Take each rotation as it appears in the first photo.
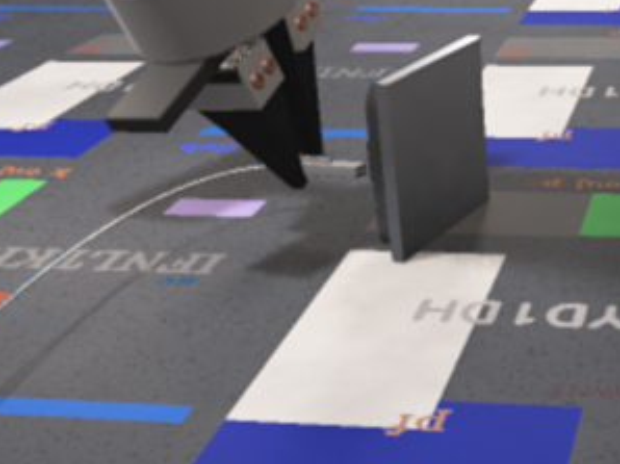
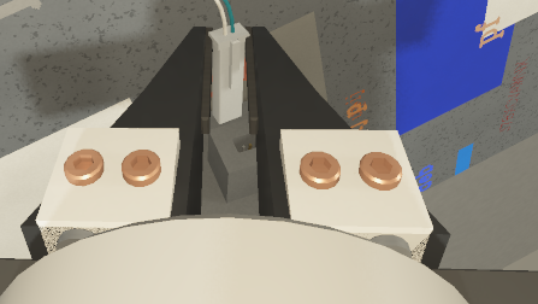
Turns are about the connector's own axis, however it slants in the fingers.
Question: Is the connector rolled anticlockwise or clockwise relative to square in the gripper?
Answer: Clockwise
